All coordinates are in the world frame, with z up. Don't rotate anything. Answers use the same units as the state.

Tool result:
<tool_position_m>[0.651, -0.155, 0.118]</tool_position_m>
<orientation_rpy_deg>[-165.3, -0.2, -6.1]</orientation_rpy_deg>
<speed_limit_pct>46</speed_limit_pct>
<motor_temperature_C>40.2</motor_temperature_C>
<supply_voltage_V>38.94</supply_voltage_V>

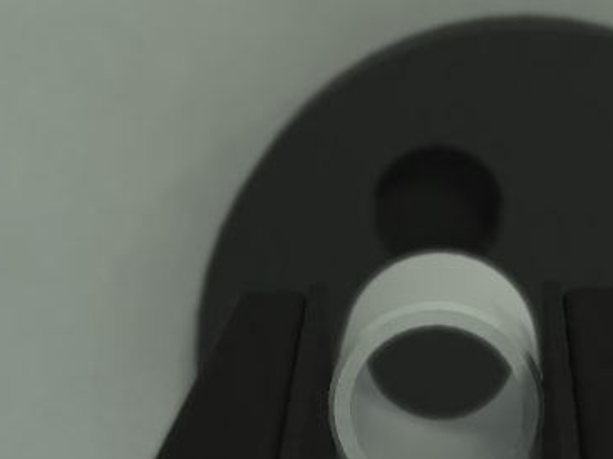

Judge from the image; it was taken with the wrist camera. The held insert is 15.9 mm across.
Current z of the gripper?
0.118 m
